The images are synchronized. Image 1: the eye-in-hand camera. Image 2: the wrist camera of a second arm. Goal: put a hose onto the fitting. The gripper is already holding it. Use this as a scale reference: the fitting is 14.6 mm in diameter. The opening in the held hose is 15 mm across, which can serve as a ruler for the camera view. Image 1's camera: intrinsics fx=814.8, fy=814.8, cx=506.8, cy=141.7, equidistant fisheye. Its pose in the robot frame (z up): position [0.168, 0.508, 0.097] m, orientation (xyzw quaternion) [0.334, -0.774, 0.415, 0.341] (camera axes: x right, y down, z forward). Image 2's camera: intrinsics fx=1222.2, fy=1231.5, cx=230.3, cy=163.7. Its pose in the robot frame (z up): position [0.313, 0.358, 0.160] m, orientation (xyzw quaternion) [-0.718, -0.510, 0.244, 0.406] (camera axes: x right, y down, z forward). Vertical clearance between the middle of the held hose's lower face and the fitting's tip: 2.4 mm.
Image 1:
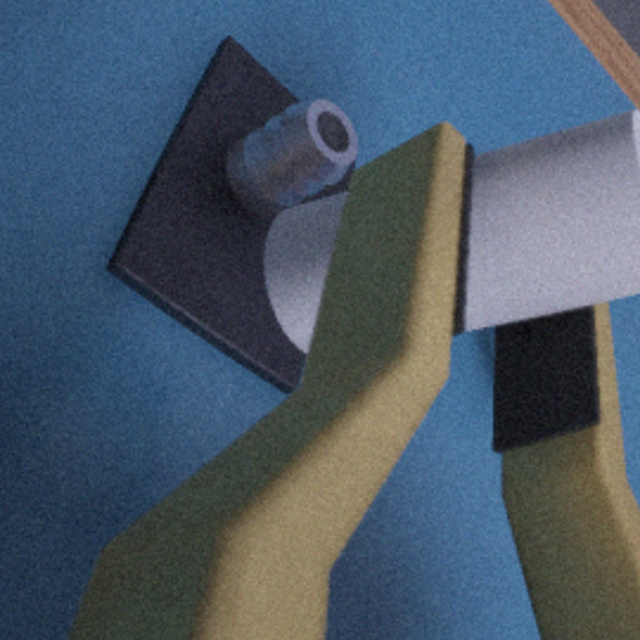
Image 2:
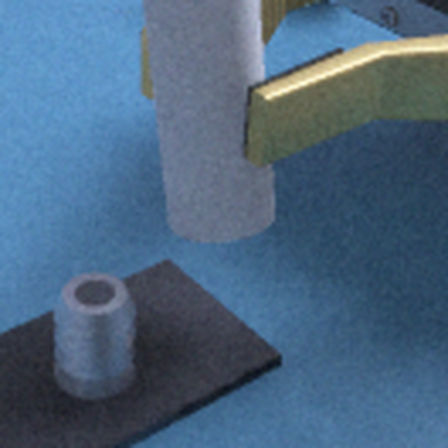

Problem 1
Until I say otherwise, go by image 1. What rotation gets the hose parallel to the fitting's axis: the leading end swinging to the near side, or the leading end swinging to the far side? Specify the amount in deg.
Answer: Far side, 7°
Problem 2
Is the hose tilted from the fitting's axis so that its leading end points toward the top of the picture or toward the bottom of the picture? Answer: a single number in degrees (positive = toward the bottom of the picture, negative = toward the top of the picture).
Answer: -11
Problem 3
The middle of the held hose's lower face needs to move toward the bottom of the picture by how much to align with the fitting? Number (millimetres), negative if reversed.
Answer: -17.3
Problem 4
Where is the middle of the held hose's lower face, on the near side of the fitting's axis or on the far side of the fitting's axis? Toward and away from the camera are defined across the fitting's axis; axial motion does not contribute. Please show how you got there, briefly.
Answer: Image 1: leading end at (309,282), fitting at (333,131)
Image 2: leading end at (222,219), fitting at (95,293)
Let g be the gap along the axis, d the offset away from image 1's camera, and s the offset downward in image 1
s ≈ 17.3 mm
In image 1 it looks -13.1 mm out along the axis: 0.82 g + 0.58 d - 0.05 s = -13.1
In image 2 it looks 23.8 mm across the axis (right is positive): -1.0 d - 0.05 s = 23.8
Solving: g = 2.5 mm, d = -24.7 mm
=> Near side
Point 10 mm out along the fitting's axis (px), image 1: (379,104)
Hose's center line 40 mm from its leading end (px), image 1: (601,211)
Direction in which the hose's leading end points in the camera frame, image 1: [-0.92, 0.26, 0.29]
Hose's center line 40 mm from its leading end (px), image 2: (202,13)
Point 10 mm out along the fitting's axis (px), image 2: (95,247)
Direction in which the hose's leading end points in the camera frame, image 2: [0.09, 0.91, 0.40]
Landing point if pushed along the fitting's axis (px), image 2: (221,229)
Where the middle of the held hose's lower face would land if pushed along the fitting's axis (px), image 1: (297,287)
